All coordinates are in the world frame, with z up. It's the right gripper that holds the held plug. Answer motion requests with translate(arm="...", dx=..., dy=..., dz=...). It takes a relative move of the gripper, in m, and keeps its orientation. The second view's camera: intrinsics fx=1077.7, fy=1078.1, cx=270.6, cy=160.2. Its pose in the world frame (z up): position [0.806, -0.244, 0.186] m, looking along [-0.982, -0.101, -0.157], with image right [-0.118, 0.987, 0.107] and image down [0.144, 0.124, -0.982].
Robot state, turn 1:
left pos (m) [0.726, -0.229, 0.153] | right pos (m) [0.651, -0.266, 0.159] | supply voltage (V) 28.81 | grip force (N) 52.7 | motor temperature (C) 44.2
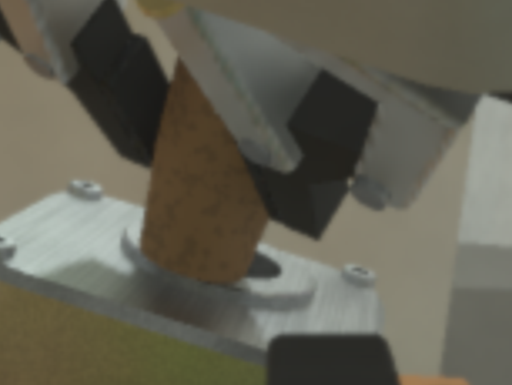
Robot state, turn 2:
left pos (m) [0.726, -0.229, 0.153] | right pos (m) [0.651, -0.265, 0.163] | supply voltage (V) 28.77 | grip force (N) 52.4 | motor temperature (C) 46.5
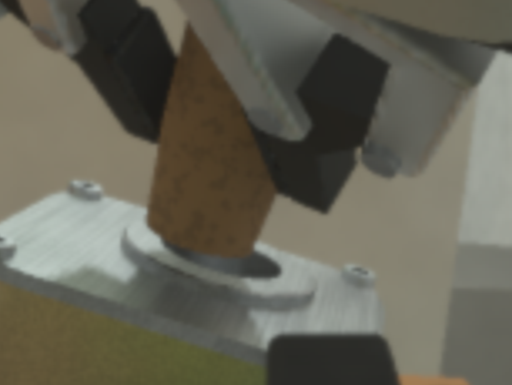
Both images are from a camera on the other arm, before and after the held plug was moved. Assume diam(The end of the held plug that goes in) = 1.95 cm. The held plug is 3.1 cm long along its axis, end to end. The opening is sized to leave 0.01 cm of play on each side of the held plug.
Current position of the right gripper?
[0.651, -0.265, 0.163]
